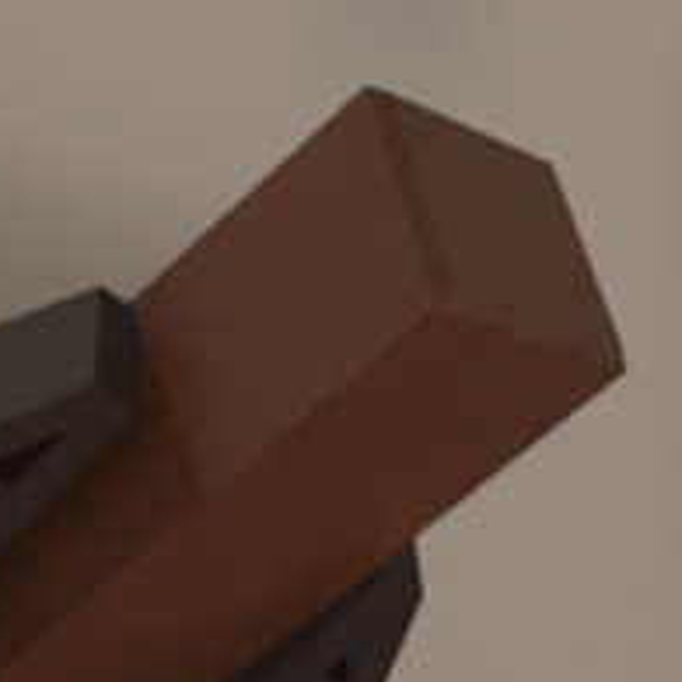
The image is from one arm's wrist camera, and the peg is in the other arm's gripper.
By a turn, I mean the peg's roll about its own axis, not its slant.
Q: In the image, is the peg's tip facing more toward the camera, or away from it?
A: Toward
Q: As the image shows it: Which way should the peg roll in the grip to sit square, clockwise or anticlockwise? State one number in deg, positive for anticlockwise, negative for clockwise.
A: -20.3
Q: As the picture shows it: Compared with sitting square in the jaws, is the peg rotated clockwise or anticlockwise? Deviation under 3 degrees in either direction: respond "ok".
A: Anticlockwise
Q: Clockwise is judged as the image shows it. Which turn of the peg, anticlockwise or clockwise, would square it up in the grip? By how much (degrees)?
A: 20.3 degrees clockwise
